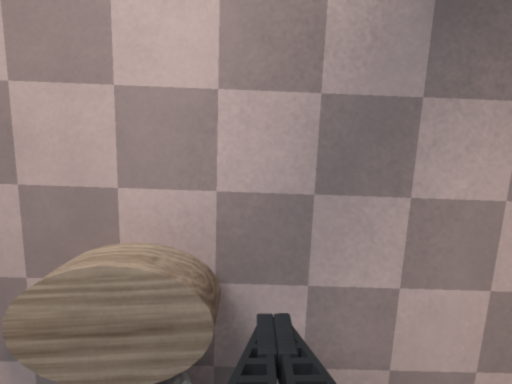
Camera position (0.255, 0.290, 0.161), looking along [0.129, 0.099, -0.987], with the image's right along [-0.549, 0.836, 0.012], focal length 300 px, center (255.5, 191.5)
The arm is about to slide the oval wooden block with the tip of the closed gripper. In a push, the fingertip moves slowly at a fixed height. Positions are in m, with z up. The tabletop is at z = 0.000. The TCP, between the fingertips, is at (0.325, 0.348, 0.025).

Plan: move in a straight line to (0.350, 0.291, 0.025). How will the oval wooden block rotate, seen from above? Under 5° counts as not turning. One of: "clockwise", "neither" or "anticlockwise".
anticlockwise

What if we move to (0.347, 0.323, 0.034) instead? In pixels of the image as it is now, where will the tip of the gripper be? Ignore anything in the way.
(204, 347)
